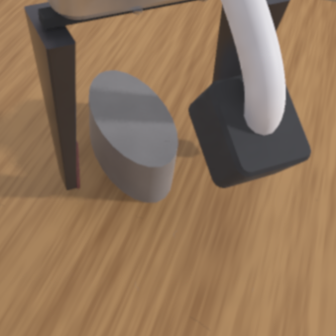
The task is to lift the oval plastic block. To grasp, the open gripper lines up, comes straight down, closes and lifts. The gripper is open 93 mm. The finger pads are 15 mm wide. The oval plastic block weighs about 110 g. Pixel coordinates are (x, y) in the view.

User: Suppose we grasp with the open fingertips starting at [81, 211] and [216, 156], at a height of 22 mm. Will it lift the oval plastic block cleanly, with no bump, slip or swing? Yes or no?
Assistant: No
